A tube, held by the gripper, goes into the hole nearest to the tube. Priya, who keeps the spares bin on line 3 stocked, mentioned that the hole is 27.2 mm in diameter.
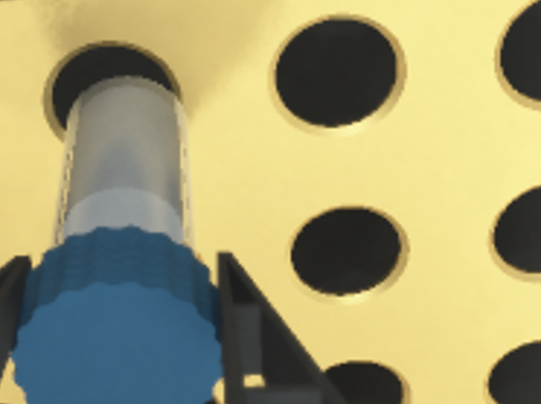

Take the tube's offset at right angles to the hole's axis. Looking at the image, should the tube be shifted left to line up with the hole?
Yes

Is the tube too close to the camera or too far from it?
Too far
